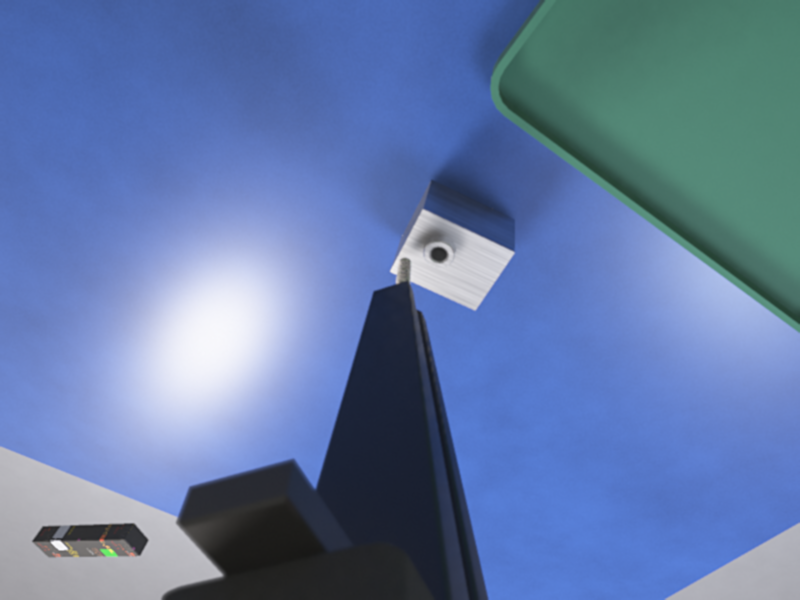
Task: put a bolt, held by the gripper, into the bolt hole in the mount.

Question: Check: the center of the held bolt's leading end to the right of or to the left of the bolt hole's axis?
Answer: left
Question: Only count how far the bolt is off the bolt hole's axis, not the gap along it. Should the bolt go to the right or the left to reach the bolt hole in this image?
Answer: The right
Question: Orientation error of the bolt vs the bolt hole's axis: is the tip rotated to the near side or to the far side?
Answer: far side
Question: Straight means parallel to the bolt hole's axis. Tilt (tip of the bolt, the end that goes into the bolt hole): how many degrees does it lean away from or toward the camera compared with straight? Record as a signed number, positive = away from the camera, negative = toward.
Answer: 4°
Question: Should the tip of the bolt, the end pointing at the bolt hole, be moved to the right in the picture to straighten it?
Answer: Yes
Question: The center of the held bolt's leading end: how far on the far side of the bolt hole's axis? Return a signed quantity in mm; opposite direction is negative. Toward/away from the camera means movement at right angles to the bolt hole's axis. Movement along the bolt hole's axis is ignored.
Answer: 6.4
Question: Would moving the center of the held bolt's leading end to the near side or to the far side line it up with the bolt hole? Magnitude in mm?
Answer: near side, 6.4 mm
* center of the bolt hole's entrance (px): (438, 255)
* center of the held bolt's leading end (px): (405, 263)
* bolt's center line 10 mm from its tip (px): (403, 277)
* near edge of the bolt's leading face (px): (406, 257)
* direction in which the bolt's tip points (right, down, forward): [0.05, -0.54, 0.84]
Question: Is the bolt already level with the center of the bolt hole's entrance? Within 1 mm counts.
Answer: yes
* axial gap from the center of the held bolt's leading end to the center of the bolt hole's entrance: 0.4 mm
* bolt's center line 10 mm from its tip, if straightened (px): (400, 278)
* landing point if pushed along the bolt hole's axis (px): (405, 262)
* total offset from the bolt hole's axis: 12.7 mm
